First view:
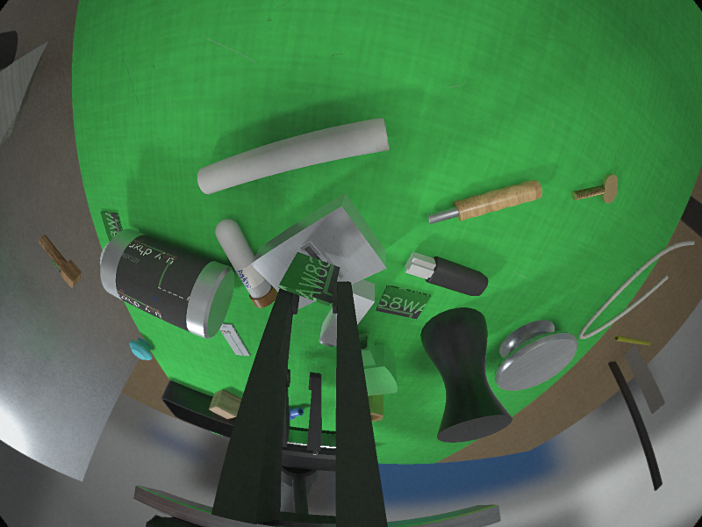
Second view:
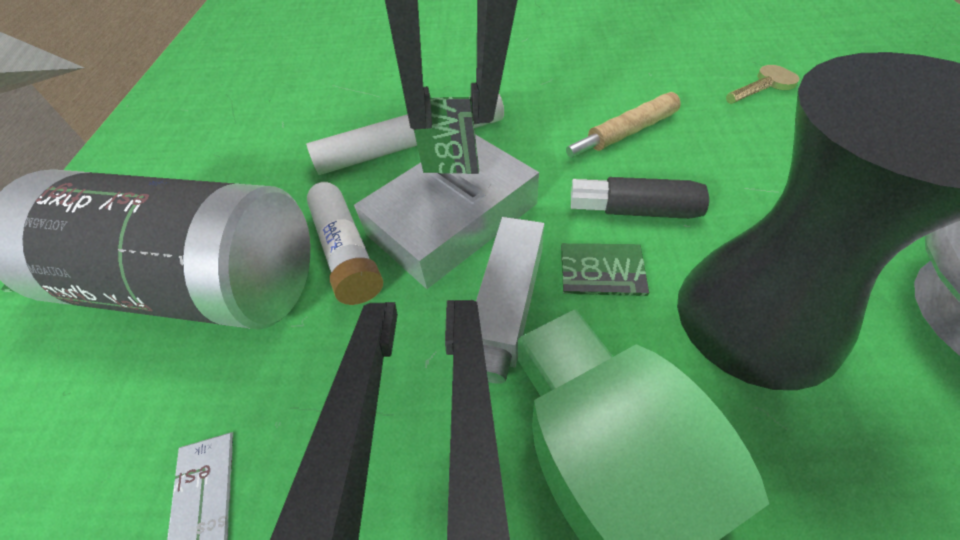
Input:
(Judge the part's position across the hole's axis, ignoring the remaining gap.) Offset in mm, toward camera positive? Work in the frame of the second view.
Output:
-3.5 mm
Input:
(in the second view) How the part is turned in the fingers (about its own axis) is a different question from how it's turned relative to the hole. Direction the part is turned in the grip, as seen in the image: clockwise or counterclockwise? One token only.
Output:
clockwise
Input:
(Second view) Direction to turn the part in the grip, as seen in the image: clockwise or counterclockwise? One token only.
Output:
counterclockwise
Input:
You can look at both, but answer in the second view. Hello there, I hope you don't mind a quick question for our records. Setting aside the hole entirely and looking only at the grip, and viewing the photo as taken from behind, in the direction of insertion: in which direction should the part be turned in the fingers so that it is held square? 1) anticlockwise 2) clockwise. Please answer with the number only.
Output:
1
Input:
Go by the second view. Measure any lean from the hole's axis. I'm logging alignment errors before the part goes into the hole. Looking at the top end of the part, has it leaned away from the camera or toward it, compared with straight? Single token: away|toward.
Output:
away
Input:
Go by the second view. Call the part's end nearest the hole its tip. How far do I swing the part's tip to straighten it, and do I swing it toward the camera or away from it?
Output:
8°, away from the camera
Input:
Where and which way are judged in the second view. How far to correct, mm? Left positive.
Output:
-1.2 mm
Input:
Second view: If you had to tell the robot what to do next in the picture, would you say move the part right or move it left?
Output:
I'd say move it right.
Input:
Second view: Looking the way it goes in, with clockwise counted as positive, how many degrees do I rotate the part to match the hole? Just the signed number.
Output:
+36
